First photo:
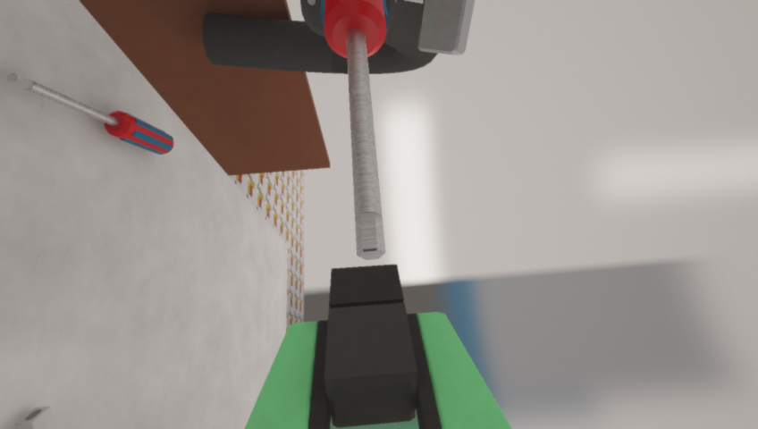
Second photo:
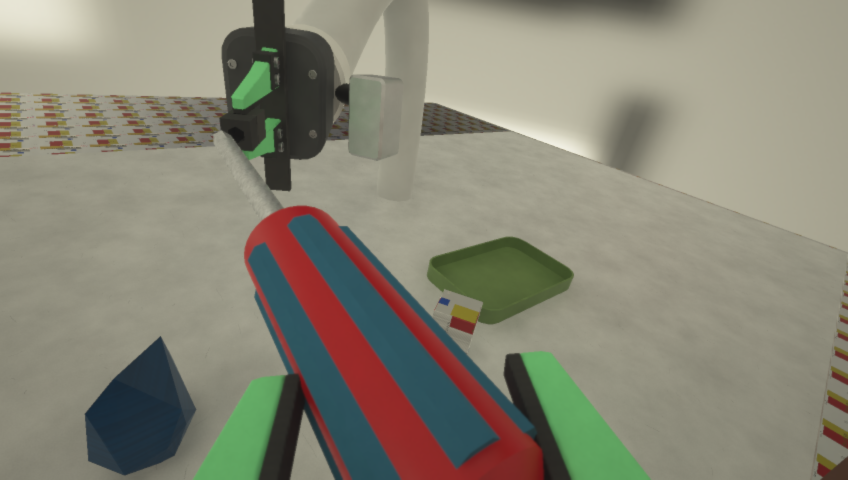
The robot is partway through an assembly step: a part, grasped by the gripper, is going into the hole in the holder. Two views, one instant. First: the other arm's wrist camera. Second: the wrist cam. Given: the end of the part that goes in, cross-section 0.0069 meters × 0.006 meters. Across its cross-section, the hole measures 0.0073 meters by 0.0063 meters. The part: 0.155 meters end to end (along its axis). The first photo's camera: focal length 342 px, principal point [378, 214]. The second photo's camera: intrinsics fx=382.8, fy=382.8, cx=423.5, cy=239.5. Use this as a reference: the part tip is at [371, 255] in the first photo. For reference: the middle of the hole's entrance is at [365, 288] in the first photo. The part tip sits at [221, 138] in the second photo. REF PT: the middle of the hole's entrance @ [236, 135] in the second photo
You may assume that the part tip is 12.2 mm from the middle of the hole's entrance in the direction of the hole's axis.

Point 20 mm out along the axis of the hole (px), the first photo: [362, 232]
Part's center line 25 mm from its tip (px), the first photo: [365, 170]
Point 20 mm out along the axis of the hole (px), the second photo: [219, 149]
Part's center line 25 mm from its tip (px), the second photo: [236, 160]
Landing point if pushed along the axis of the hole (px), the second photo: [232, 130]
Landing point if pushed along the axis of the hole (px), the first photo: [374, 292]

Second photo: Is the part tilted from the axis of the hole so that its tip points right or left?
Left

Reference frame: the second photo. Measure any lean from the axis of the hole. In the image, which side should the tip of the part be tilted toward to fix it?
Right

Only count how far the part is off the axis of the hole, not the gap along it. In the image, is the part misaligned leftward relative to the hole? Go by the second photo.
Yes

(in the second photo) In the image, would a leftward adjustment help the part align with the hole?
No

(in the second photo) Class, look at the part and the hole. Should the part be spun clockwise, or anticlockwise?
anticlockwise

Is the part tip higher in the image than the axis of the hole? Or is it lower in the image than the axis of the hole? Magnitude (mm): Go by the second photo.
Higher, 2.0 mm

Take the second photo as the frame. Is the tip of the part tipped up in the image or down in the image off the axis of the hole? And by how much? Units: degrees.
Up, 3.5 degrees

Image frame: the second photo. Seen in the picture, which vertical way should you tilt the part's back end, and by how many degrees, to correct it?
Up, 3.5°
